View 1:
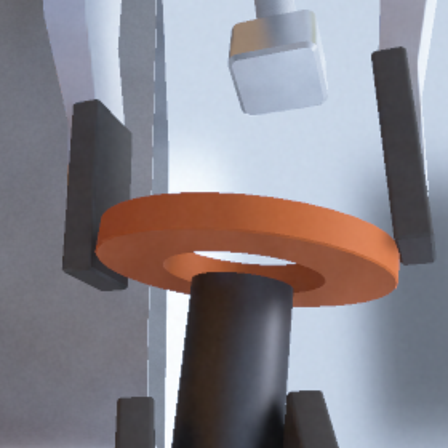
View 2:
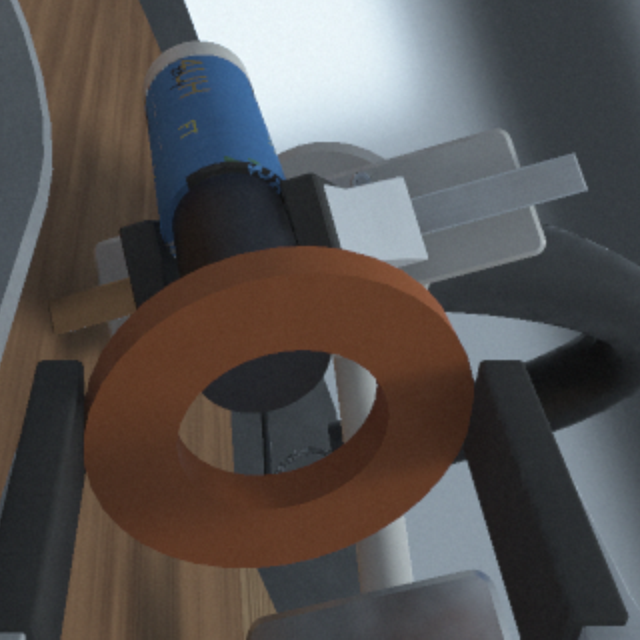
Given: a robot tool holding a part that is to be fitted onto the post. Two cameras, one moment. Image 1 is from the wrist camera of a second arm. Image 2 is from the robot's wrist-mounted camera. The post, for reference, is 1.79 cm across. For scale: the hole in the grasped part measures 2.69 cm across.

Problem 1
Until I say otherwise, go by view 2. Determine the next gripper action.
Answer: Move the part 7.2 mm to the near side. Then guide it straight on.
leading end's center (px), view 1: (243,274)
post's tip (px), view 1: (242,284)
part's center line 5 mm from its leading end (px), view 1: (246,245)
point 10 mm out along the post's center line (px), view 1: (247,230)
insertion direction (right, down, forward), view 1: [-0.12, 0.92, -0.38]
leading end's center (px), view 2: (276,400)
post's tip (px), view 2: (262,360)
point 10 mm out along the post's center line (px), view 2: (278,423)
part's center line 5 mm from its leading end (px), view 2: (284,431)
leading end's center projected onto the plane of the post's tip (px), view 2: (276,399)
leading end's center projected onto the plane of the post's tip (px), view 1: (243,275)
